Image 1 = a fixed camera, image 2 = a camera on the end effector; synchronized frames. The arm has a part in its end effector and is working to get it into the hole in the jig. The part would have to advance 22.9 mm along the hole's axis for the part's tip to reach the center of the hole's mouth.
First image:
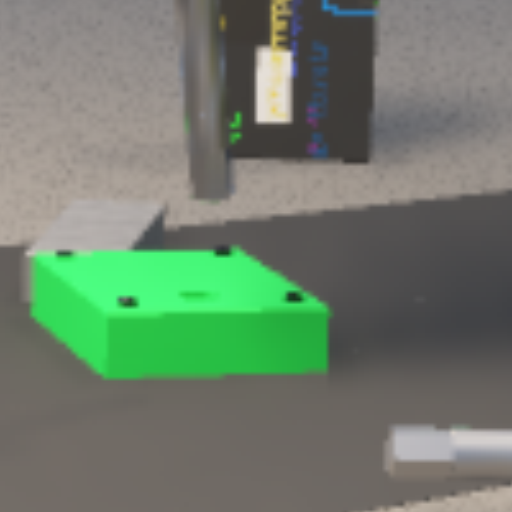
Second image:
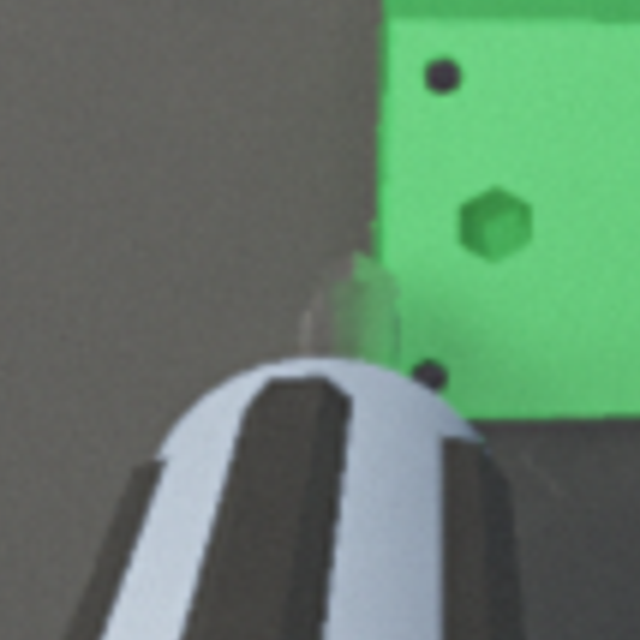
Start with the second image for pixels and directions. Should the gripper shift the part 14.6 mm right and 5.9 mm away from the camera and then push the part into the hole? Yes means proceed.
No. Swing the part's rear end 3° right and 10° away from the camera, pivoting on its tip. Then make that move, and guide it straight in.
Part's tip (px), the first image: [213, 196]
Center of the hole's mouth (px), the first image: [199, 296]
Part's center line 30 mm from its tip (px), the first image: [200, 45]
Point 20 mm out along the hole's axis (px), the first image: [203, 197]
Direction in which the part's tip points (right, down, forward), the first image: [0.08, 0.94, 0.33]
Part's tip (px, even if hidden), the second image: [356, 294]
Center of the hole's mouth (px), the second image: [494, 225]
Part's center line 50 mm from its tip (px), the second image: [329, 498]
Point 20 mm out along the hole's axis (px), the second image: [517, 307]
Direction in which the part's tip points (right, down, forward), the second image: [0.09, -0.19, 0.98]
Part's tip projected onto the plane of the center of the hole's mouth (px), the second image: [347, 200]
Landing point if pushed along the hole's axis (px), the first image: [209, 313]

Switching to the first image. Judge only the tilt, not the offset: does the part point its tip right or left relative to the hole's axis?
Right

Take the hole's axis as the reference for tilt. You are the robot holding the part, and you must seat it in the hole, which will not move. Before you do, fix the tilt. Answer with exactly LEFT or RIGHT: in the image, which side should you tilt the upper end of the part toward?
RIGHT

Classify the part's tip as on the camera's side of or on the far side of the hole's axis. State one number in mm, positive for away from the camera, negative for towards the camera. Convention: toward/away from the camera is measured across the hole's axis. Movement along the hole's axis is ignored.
-15.7

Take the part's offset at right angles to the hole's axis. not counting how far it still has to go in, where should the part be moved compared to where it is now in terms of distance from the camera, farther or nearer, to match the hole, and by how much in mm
farther, 15.7 mm
